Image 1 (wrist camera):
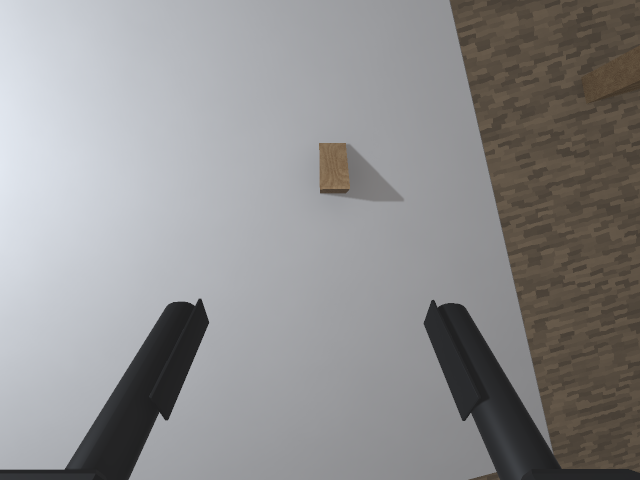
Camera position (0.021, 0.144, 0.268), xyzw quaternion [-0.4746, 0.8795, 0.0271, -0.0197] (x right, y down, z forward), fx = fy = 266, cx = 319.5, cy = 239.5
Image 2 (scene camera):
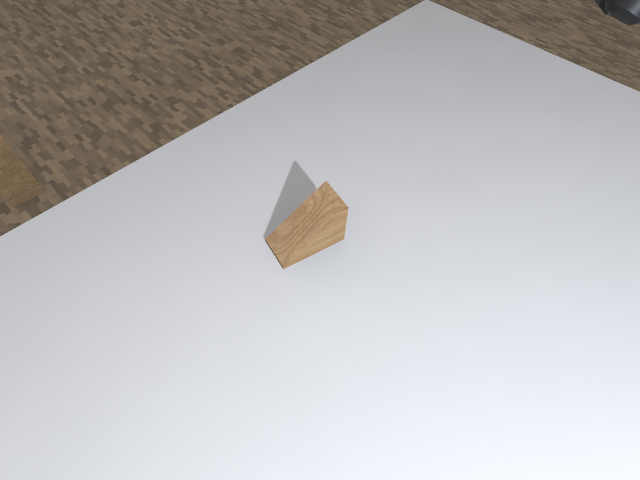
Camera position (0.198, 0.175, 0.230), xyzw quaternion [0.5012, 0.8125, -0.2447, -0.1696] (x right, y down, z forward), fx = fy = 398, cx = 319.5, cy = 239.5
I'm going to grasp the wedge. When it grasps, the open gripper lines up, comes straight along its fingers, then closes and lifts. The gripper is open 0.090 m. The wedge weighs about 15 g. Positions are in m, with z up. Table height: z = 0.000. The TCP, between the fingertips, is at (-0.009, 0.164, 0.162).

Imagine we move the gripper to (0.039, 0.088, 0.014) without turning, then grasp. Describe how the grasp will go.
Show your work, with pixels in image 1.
Open fingertips: (309, 172) and (404, 173)
Their height above the table: 0.014 m
Way in: clear.
The fingers overlap it by 0.027 m from their tips.
Width at the pads: 0.025 m
Once gripped, the pads press on it head-on.
Weight: about 15 g
Center of mass: (333, 173)
The pads can hold that.
Answer: It's held firmly, and lifts cleanly.

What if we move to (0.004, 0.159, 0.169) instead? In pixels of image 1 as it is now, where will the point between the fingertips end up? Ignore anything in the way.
(308, 282)

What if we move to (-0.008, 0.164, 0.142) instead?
(315, 295)

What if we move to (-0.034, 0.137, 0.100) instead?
(373, 288)

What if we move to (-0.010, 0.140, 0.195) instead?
(388, 308)

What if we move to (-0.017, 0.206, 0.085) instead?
(273, 317)

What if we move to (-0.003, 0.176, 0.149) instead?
(287, 305)

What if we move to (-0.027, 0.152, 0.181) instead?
(374, 354)
